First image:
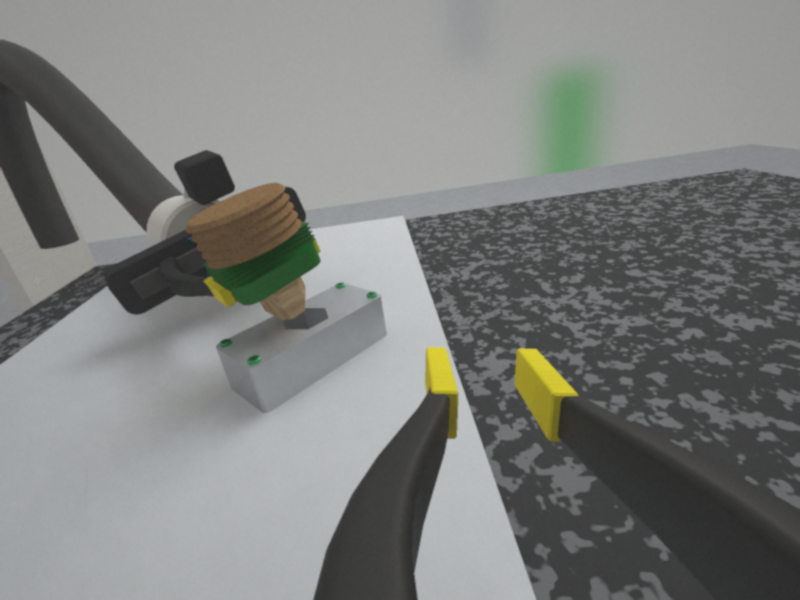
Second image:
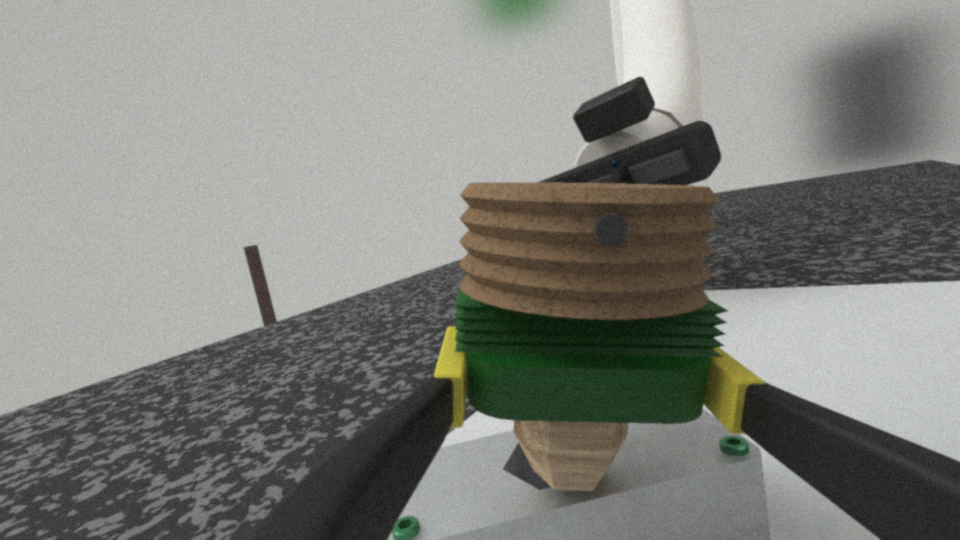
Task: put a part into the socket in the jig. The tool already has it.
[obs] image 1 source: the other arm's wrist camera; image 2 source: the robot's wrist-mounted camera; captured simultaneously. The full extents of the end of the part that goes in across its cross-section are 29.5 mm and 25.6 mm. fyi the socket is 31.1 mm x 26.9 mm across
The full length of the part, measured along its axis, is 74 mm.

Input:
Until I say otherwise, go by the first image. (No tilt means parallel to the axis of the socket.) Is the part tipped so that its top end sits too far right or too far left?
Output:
left
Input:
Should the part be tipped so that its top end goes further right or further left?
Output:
right
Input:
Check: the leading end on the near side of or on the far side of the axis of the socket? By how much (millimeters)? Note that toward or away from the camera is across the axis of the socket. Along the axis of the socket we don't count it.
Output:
9.4 mm to the far side
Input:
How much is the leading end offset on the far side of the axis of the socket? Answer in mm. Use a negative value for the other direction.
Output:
9.4
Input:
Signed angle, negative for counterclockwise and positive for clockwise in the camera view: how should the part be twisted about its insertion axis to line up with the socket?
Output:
-8°
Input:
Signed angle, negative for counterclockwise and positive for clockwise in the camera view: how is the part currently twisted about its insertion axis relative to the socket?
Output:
8°
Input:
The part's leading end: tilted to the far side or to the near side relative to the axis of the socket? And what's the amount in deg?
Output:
1° to the far side
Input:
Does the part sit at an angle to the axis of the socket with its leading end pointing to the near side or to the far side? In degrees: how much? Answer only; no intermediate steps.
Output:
1° to the far side
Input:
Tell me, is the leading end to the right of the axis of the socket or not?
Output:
no
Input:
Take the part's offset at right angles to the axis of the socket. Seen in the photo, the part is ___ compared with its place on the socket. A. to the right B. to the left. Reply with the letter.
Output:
B
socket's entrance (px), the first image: (305, 318)
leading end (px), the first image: (293, 311)
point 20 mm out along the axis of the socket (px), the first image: (298, 289)
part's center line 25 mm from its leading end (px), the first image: (275, 278)
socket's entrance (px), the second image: (554, 456)
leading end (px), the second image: (568, 470)
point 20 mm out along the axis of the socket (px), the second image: (543, 391)
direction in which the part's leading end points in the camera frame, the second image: [-0.01, 0.98, 0.20]
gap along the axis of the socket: 2.0 mm
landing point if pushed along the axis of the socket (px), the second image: (569, 477)
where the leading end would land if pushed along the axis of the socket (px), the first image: (293, 314)
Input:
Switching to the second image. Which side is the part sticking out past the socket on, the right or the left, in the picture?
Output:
right
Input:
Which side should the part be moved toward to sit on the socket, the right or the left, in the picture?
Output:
left
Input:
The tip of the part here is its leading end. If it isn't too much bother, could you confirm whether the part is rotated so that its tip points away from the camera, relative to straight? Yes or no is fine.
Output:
Yes
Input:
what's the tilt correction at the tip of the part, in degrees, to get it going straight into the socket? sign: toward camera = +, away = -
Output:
+3°
